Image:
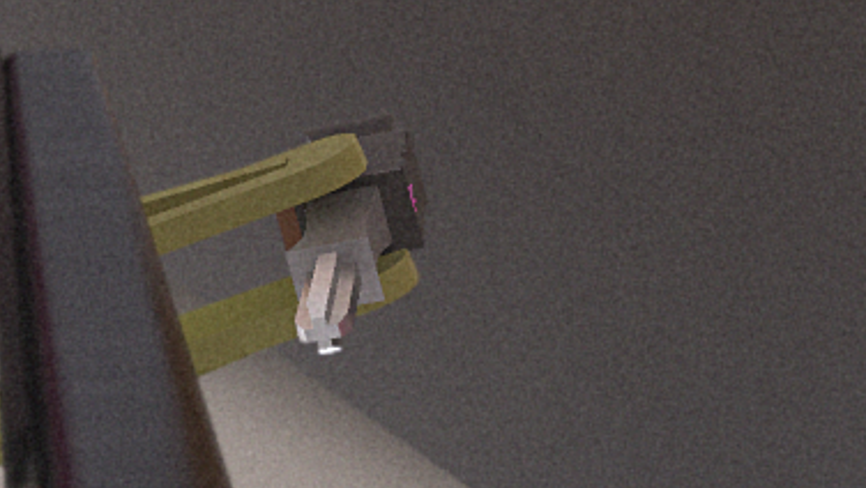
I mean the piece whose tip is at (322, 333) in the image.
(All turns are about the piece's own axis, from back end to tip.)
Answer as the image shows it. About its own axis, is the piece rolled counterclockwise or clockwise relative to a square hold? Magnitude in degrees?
clockwise, 9°
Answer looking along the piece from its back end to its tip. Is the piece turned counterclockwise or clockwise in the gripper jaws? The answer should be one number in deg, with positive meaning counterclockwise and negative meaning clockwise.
9
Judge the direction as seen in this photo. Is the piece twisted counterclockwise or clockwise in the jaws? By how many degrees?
clockwise, 9°
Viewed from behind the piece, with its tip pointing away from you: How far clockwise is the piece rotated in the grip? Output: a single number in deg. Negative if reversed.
-9
